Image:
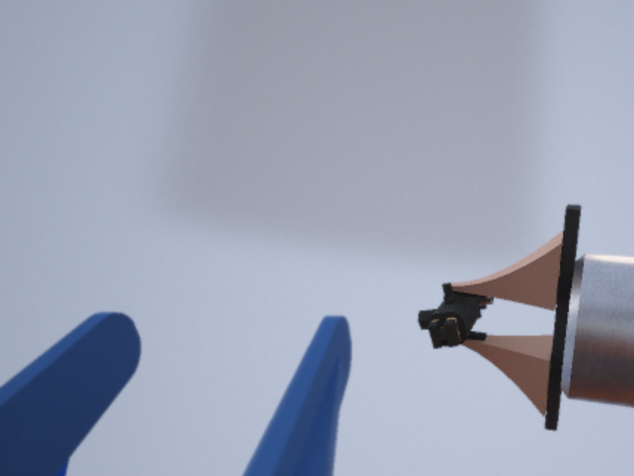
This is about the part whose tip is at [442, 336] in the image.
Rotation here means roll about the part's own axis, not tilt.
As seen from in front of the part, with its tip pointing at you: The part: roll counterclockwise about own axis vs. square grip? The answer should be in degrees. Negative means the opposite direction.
13
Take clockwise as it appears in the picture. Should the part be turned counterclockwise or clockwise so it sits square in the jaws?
clockwise
